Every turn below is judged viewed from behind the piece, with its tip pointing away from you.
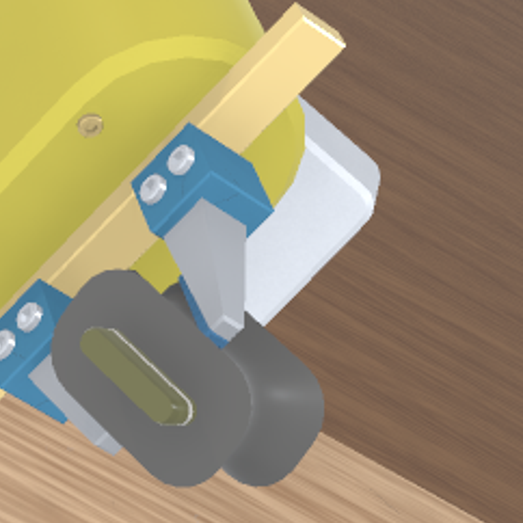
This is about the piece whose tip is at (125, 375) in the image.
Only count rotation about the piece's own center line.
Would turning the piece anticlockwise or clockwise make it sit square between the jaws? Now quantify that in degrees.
Anticlockwise, 9°
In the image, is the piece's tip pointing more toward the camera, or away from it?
Toward
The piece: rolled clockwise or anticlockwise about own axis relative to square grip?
Clockwise
